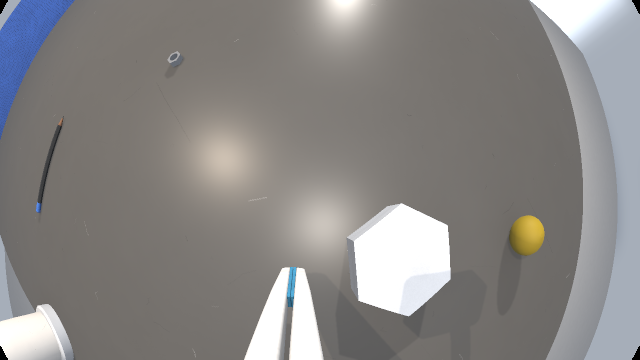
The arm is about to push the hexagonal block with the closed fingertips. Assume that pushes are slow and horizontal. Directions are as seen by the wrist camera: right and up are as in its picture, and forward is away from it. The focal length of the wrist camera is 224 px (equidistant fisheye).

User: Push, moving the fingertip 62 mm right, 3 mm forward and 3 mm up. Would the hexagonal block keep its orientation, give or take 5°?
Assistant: Yes

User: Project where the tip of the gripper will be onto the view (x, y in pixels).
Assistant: [402, 262]

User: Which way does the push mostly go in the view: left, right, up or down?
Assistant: right
